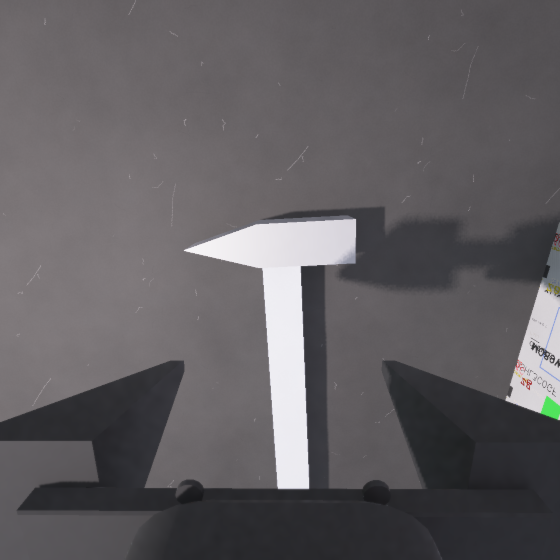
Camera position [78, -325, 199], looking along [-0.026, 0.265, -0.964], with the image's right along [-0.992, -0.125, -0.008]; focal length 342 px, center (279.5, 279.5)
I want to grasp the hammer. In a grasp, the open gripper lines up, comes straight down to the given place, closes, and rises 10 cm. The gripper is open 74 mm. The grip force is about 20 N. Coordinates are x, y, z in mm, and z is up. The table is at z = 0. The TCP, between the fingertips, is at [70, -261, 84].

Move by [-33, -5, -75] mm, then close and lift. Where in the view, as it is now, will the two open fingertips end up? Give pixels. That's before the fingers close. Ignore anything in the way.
[276, 299] and [403, 299]

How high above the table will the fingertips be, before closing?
9 mm

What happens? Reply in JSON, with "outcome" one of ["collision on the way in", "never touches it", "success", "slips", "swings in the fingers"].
{"outcome": "collision on the way in"}

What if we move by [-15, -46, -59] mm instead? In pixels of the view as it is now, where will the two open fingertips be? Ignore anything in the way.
[251, 229] and [397, 228]

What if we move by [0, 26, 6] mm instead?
[176, 434] and [372, 434]

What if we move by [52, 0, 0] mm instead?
[43, 348] and [242, 348]

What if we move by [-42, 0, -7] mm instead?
[295, 368] and [482, 368]

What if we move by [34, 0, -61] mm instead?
[152, 301] and [288, 301]

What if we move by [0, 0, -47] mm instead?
[209, 318] and [356, 318]

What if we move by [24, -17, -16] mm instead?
[138, 300] and [320, 300]

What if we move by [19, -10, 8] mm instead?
[122, 345] and [338, 345]
